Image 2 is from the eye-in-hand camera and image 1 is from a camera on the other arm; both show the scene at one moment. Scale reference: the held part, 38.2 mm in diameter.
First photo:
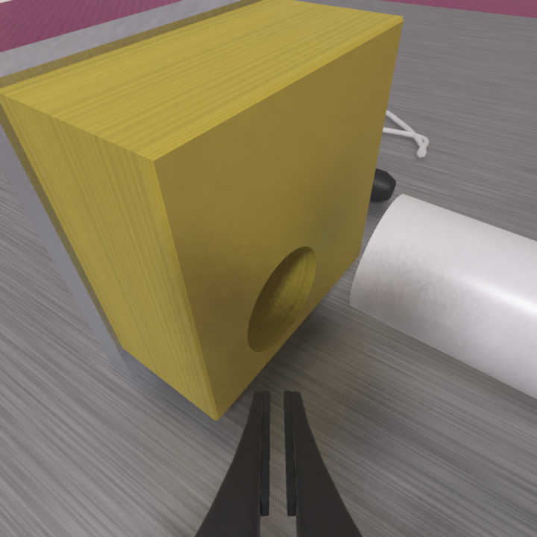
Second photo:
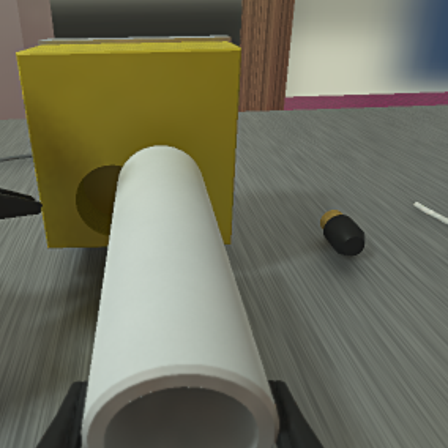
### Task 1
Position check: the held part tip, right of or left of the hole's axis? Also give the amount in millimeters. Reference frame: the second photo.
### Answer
20.5 mm right
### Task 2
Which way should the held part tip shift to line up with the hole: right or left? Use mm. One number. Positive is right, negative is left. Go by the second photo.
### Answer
-20.5
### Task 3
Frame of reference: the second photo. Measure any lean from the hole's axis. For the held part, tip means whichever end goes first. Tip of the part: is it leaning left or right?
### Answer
Left.
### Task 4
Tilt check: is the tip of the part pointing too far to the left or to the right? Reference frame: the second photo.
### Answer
left
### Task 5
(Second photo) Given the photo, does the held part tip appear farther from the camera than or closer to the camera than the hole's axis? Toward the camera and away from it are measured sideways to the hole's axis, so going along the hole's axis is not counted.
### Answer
closer
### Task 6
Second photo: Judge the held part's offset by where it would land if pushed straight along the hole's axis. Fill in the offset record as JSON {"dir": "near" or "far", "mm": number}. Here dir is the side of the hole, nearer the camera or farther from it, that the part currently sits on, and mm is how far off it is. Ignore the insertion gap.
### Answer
{"dir": "near", "mm": 18.5}
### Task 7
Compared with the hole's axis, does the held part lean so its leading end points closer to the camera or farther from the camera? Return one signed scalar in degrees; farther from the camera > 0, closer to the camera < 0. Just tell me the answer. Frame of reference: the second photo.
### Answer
-1
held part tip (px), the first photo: [379, 252]
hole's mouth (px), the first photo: [284, 300]
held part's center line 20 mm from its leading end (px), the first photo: [441, 279]
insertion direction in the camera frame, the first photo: [-0.80, -0.41, 0.44]
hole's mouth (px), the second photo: [114, 202]
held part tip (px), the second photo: [160, 187]
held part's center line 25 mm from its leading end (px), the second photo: [162, 211]
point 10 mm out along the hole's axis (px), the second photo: [112, 210]
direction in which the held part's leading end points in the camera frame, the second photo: [-0.05, -0.49, 0.87]
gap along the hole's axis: 19.7 mm
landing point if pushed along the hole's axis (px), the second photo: [160, 173]
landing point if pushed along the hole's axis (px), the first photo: [325, 228]
